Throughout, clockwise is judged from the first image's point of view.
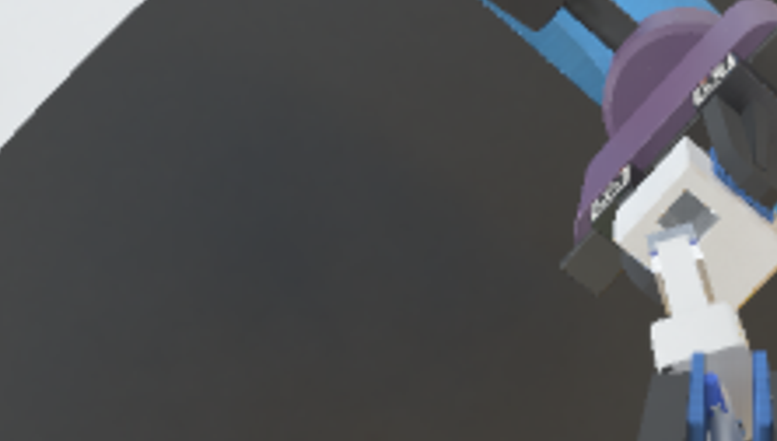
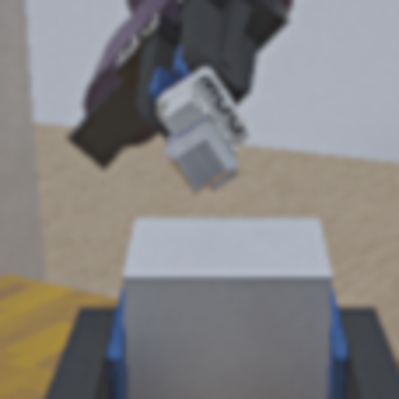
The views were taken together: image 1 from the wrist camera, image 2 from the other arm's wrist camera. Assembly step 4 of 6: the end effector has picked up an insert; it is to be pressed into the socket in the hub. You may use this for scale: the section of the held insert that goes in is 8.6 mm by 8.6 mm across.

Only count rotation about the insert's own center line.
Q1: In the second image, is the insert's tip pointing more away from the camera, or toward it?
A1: Toward
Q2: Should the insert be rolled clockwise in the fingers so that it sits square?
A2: Yes
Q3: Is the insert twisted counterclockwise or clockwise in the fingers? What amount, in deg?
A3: 13 deg counterclockwise
